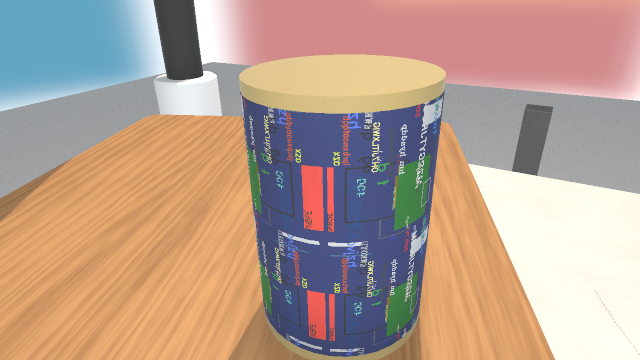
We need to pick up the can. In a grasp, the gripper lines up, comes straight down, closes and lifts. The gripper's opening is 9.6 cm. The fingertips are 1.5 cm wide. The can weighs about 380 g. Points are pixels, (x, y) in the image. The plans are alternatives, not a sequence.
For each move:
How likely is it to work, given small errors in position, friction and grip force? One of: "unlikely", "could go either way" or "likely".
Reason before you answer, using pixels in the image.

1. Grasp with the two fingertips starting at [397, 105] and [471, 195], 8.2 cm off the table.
Way in: clear.
The fingers overlap it by 2.8 cm from their tips.
They meet a corner or a slope.
That's too steep for friction to hold.
Answer: unlikely

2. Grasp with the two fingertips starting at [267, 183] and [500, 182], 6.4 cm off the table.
Way in: a finger hits the can at [254, 76].
Answer: unlikely
